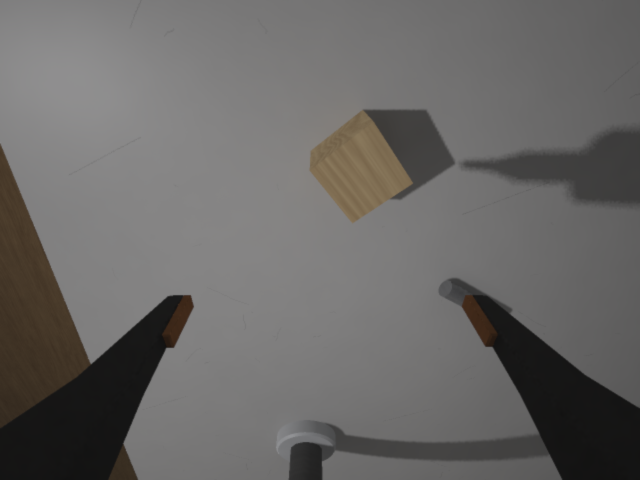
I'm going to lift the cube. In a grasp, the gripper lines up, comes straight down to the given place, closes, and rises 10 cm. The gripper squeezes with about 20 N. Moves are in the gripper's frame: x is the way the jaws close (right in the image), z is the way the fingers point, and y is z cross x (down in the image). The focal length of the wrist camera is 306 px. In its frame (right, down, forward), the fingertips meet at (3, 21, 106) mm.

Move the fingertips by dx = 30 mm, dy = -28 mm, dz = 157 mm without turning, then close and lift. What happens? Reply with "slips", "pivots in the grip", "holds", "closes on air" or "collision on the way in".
slips

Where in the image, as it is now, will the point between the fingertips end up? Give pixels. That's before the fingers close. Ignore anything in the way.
(362, 126)

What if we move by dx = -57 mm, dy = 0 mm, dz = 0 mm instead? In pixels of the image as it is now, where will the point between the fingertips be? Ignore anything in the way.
(163, 300)

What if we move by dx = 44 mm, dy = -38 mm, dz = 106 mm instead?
(398, 126)

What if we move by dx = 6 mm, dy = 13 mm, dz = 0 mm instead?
(344, 327)

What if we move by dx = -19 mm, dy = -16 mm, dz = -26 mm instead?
(258, 321)

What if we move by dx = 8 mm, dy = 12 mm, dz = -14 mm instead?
(354, 358)

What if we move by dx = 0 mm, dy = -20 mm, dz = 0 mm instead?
(330, 252)

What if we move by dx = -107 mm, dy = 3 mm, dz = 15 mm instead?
(48, 280)

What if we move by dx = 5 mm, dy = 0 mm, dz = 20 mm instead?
(339, 266)
